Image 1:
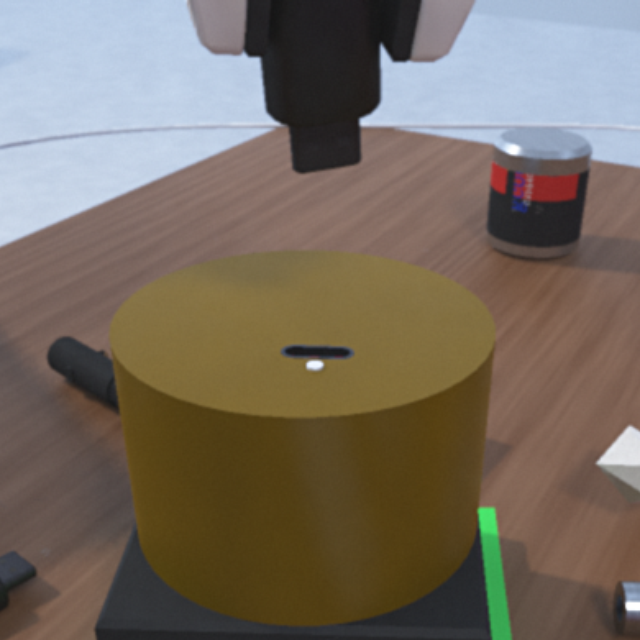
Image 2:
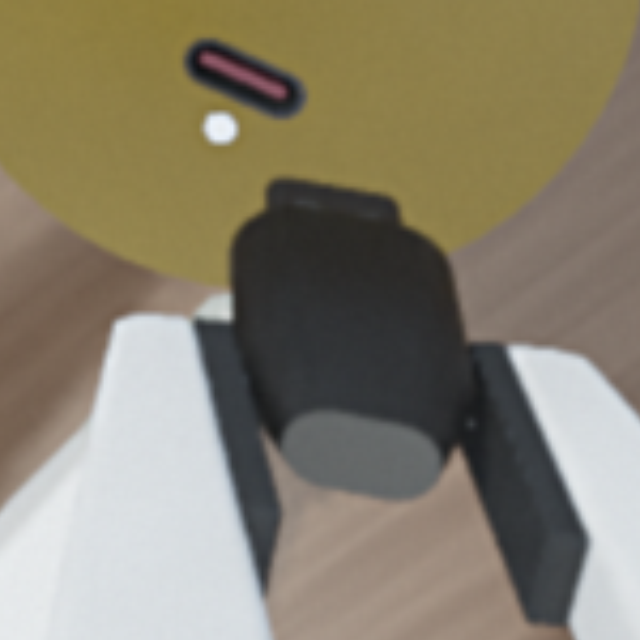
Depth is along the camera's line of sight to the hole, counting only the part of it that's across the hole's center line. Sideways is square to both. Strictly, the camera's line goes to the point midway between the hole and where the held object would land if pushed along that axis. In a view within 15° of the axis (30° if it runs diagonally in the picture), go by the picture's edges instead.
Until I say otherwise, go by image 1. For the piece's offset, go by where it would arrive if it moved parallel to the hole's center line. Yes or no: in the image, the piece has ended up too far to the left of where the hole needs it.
No
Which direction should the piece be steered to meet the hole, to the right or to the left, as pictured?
It should be steered to the left.
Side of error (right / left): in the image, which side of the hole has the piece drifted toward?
Right
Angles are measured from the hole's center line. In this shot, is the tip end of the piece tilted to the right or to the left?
It's tilted to the right.
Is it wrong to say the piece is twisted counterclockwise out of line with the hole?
No
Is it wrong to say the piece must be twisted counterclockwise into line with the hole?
Yes
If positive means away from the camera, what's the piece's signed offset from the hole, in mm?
+1.0 mm
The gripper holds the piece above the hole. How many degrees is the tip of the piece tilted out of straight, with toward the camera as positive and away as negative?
-13°
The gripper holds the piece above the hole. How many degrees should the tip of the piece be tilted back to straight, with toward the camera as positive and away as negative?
+13°
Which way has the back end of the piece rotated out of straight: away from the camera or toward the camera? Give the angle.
Toward the camera, 13°
